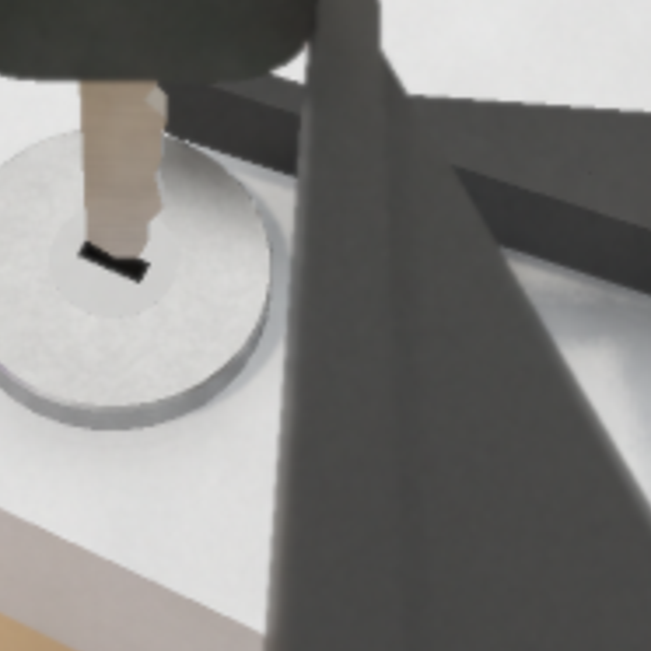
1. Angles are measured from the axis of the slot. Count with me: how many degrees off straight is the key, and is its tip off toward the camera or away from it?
2.6 degrees, away from the camera.

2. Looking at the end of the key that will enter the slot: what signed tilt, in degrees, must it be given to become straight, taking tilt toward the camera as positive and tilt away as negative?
2.6°

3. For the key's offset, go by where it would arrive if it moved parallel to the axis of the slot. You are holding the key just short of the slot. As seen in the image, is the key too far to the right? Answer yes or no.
Yes

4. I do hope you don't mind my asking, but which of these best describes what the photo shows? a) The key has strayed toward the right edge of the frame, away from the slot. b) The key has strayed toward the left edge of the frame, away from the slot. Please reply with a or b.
a

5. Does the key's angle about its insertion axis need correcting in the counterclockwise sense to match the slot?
No.

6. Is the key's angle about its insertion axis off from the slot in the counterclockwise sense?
Yes.

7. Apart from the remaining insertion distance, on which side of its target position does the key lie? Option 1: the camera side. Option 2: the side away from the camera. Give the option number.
1

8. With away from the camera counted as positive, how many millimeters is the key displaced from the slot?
-14 mm

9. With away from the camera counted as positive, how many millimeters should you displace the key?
14 mm
